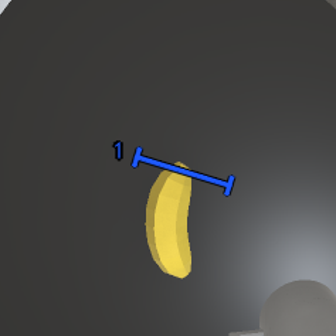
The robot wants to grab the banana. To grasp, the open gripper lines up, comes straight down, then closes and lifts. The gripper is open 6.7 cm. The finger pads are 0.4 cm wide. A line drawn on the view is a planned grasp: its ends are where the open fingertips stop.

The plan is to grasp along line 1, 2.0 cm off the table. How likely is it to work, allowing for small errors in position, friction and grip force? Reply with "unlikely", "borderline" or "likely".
unlikely
